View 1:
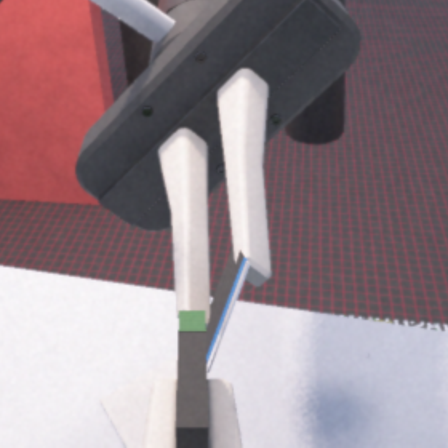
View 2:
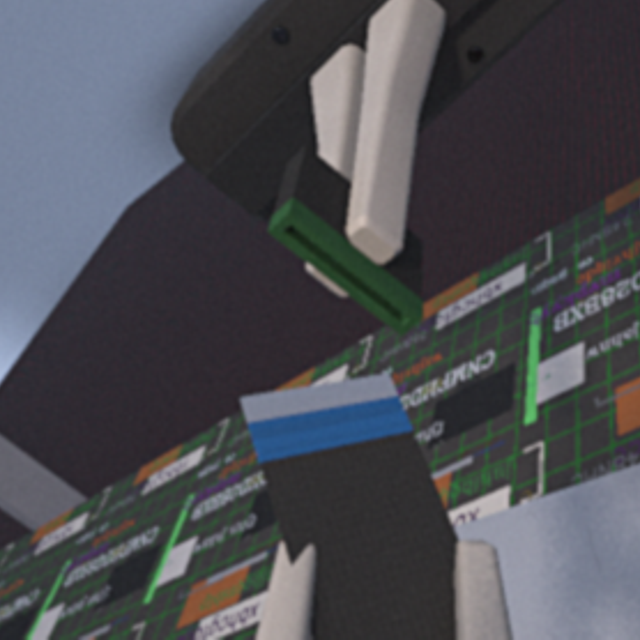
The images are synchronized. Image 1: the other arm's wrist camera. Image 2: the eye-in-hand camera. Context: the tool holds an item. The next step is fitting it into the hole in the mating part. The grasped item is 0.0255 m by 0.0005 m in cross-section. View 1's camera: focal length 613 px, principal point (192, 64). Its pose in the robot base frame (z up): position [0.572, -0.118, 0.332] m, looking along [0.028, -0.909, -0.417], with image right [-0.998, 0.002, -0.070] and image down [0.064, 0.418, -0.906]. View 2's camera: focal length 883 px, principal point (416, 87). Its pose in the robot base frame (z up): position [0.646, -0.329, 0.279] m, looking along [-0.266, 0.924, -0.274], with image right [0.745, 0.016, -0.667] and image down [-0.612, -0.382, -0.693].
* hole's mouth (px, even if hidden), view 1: (192, 367)
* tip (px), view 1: (229, 317)
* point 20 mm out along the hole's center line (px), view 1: (192, 294)
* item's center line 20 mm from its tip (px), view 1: (223, 298)
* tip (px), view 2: (318, 385)
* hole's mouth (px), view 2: (347, 276)
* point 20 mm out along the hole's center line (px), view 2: (337, 358)
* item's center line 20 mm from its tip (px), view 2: (365, 512)
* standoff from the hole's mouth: 16.3 mm
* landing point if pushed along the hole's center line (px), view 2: (328, 317)
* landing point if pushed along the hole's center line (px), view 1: (233, 379)
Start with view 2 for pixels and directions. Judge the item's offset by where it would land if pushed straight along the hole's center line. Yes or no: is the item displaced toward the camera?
No
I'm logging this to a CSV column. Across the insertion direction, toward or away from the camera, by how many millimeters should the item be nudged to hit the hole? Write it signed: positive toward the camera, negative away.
8.9
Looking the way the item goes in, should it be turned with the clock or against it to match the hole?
With it
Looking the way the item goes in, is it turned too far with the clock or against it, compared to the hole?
Against it
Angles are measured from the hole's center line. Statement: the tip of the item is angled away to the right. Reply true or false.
false
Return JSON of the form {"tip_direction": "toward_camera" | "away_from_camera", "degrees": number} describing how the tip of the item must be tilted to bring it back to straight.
{"tip_direction": "away_from_camera", "degrees": 20}
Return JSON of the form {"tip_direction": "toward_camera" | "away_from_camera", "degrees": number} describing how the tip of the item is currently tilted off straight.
{"tip_direction": "toward_camera", "degrees": 20}
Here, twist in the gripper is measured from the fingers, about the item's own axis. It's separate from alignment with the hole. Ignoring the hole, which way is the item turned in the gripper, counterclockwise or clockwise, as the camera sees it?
It's turned clockwise in the gripper.
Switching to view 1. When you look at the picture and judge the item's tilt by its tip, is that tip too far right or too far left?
The tip is too far right.
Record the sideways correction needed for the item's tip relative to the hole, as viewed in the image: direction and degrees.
Left, 2°
